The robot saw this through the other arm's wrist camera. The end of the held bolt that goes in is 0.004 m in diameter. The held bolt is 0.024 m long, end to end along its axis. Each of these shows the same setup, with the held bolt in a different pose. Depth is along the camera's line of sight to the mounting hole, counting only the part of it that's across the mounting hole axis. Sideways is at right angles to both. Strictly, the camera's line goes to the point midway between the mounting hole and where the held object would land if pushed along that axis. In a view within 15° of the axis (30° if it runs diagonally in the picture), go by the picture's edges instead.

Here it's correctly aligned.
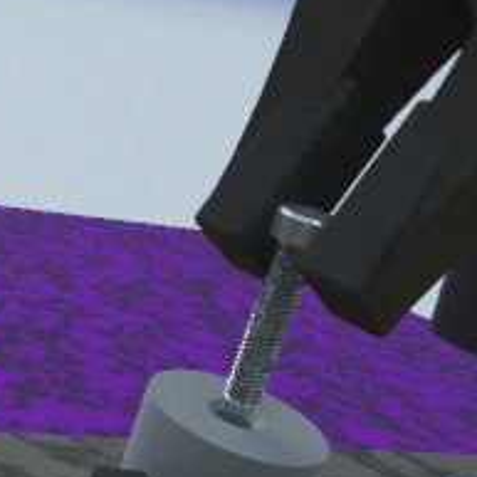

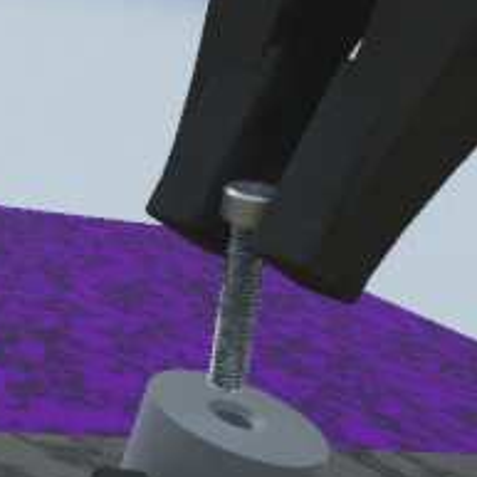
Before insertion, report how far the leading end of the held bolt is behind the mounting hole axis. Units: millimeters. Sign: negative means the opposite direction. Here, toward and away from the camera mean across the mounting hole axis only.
-3
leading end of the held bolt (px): (226, 385)
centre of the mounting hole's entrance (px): (235, 414)

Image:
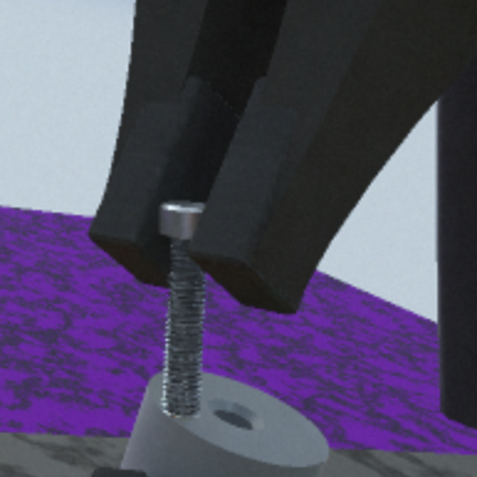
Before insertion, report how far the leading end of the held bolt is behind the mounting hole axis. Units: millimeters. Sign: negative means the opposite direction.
-8
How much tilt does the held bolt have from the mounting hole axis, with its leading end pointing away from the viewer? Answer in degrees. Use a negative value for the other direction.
-7
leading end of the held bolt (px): (180, 413)
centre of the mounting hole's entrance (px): (235, 414)

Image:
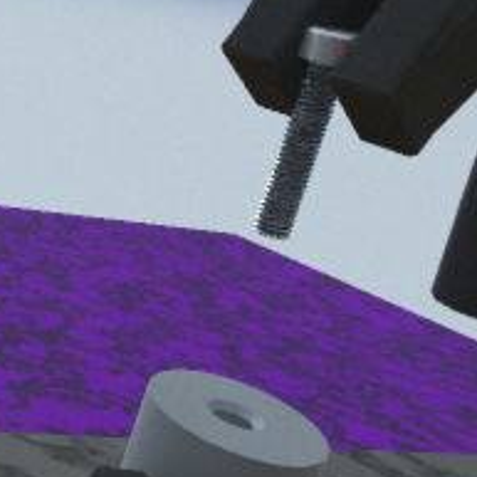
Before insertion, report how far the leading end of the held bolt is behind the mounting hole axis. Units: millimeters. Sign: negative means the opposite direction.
3
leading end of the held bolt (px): (270, 233)
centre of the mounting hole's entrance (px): (235, 414)

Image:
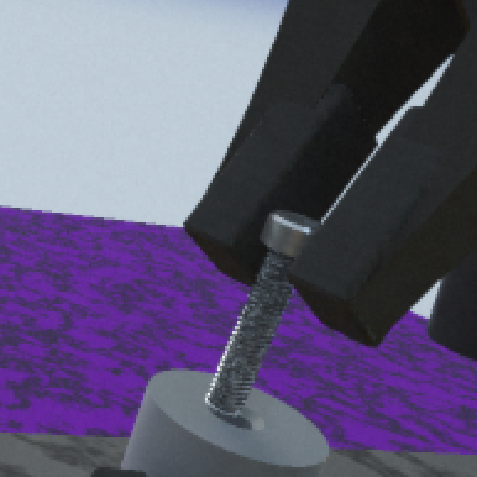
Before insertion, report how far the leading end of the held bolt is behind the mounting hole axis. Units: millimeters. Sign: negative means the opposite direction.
-3
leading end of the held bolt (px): (222, 406)
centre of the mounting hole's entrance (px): (235, 414)

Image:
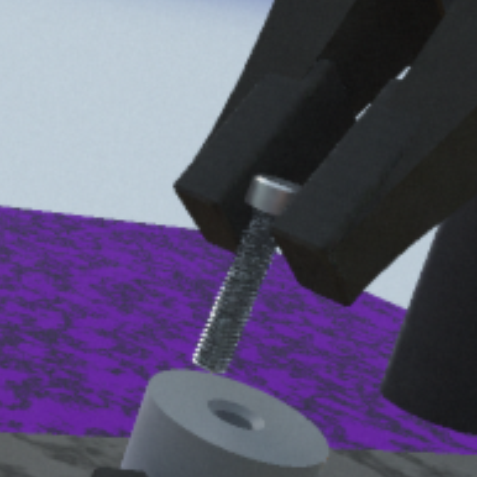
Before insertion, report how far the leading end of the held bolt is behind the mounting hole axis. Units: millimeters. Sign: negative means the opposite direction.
2
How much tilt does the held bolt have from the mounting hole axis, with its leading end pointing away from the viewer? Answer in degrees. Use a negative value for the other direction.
-4
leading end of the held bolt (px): (208, 366)
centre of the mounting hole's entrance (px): (235, 414)
